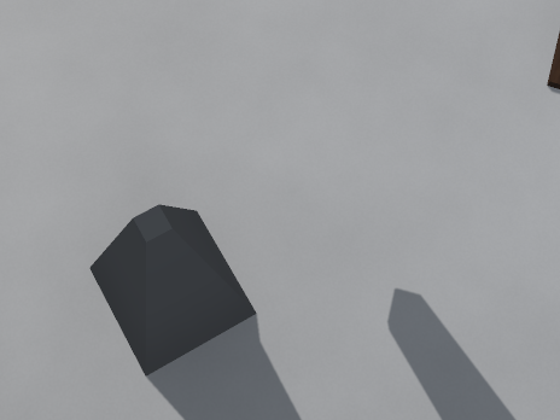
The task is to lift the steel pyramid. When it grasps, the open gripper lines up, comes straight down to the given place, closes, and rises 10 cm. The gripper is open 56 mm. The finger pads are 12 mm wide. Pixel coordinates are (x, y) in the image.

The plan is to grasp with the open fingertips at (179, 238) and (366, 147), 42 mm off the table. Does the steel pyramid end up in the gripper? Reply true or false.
false
